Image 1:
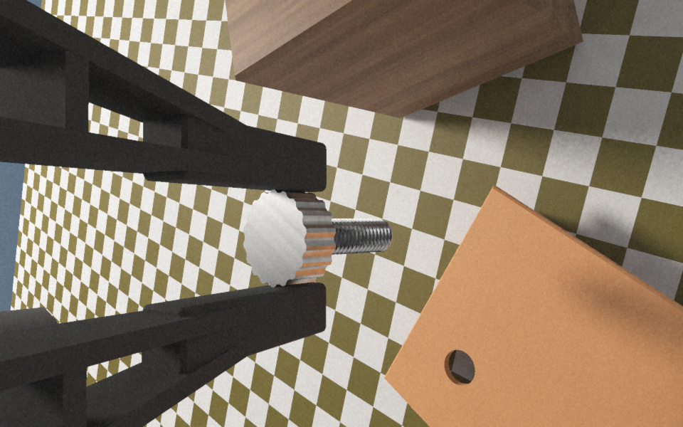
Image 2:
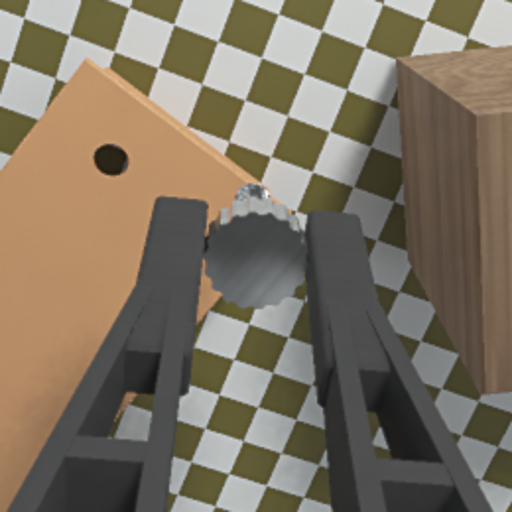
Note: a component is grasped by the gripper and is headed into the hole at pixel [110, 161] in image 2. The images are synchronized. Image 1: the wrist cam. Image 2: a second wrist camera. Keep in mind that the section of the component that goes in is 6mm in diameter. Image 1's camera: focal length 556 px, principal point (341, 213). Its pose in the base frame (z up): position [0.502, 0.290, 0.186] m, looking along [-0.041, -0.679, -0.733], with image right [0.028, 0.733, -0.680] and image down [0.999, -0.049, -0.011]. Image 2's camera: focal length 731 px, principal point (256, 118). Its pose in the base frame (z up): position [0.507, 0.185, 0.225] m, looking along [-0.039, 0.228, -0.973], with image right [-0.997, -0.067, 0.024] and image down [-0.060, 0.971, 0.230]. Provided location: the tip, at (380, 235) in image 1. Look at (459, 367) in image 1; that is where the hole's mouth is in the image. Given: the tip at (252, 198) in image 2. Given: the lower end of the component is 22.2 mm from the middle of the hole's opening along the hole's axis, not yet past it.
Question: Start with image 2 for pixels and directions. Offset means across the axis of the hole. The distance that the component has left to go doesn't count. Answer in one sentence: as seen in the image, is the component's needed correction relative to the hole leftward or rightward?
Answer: Its needed correction is leftward.
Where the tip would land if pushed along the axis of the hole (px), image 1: (447, 233)
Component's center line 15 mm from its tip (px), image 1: (322, 237)
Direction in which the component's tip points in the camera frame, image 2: [-0.02, -0.23, 0.97]
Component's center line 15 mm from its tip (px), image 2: (254, 232)
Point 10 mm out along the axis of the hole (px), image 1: (432, 377)
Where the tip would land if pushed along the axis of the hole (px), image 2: (250, 160)
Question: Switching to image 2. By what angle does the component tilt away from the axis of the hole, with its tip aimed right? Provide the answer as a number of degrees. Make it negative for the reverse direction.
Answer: 0
